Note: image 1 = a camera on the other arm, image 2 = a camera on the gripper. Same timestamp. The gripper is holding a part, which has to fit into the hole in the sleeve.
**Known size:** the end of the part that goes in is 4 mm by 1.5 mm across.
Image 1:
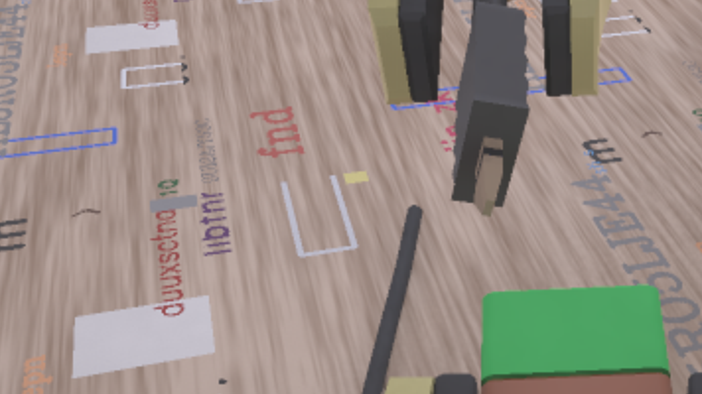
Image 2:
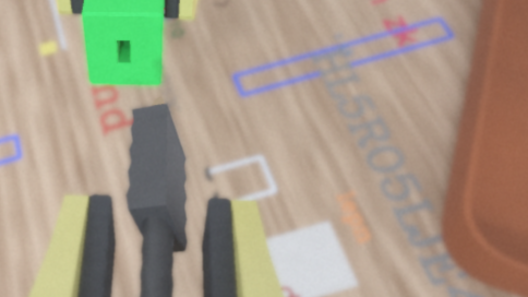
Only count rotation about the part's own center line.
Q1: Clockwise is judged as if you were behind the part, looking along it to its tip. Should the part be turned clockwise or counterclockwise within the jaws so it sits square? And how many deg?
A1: Clockwise, 15°

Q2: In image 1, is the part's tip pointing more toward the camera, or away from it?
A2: Toward
